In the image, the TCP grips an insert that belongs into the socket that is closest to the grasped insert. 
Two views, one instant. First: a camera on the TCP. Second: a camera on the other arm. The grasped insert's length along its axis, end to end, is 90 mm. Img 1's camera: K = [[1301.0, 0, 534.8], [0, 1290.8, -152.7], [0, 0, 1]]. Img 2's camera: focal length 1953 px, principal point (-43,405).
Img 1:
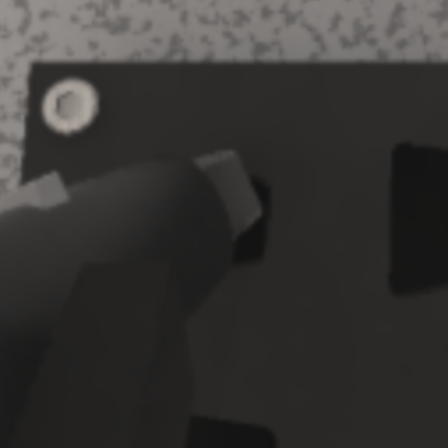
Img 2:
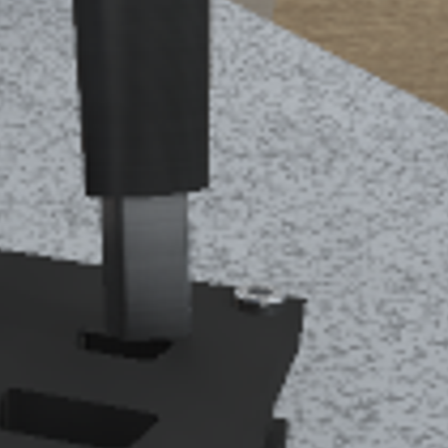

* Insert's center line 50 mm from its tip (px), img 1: (79,294)
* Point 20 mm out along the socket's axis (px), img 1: (215,226)
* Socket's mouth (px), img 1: (237,220)
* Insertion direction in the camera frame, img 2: [-0.05, 0.91, 0.42]
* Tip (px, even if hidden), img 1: (225,191)
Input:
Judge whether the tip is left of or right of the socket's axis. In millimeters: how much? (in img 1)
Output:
Left, 1.4 mm
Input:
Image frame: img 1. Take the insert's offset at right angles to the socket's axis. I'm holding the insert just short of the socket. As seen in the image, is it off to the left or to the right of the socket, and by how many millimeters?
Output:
To the left, 1.4 mm
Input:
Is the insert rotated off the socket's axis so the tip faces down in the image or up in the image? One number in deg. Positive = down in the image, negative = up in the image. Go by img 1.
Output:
-9
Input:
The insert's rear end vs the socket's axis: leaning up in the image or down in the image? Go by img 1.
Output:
Down
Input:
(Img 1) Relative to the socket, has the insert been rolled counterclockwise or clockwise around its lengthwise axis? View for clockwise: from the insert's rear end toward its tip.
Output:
Counterclockwise
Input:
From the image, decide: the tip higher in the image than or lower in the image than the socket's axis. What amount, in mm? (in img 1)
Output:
Higher, 3.4 mm
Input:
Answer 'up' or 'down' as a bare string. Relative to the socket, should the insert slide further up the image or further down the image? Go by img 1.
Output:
down
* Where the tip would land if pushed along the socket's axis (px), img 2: (150,344)
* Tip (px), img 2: (151,333)
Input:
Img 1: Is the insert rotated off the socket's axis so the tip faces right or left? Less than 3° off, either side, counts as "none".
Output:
Right
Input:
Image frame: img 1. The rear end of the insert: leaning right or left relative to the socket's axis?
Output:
Left
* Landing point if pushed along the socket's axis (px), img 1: (227,191)
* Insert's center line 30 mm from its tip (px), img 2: (144,88)
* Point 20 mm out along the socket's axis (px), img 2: (135,189)
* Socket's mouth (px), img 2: (120,343)
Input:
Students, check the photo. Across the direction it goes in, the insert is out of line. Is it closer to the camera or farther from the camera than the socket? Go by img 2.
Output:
Farther
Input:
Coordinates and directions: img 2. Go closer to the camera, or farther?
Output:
Closer.
